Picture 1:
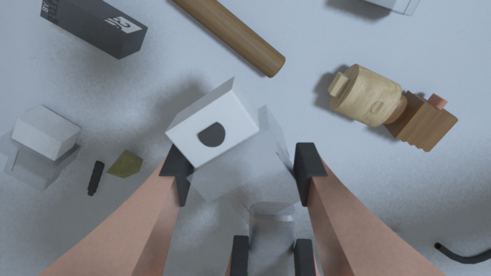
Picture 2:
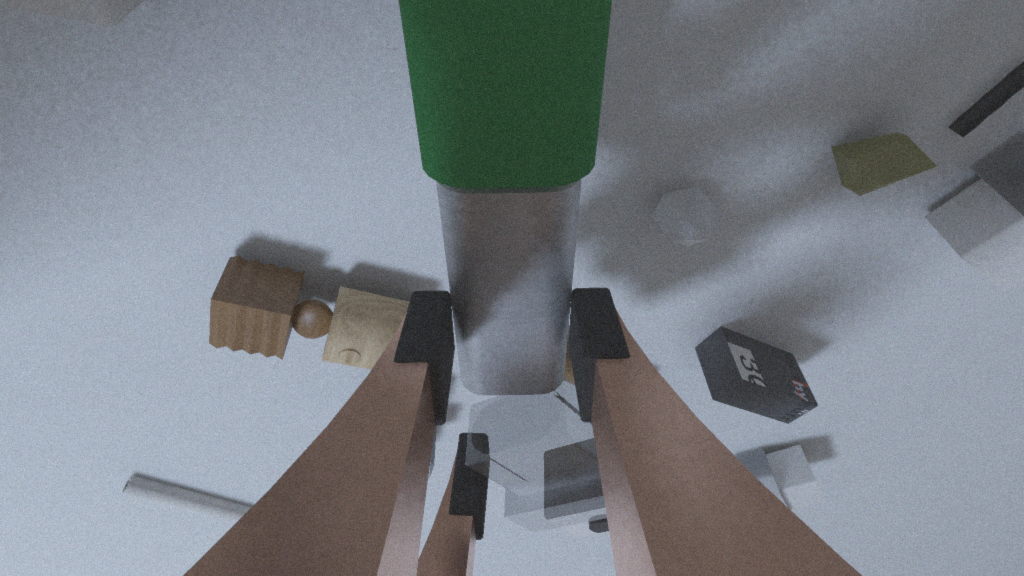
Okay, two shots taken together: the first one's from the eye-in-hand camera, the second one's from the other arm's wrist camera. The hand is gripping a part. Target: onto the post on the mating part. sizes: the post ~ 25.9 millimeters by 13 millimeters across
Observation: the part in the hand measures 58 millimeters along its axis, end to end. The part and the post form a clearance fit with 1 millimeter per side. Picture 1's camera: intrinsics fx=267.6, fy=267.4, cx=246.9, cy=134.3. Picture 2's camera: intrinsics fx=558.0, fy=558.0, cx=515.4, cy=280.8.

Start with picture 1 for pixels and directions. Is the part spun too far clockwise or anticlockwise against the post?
anticlockwise

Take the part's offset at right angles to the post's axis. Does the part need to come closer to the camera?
No.

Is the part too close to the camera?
Yes.

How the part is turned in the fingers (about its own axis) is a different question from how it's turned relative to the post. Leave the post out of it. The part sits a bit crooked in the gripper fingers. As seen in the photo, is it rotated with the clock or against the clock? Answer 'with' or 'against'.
with

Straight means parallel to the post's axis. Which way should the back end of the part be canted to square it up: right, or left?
It should be canted right.

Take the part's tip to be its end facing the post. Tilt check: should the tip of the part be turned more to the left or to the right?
left
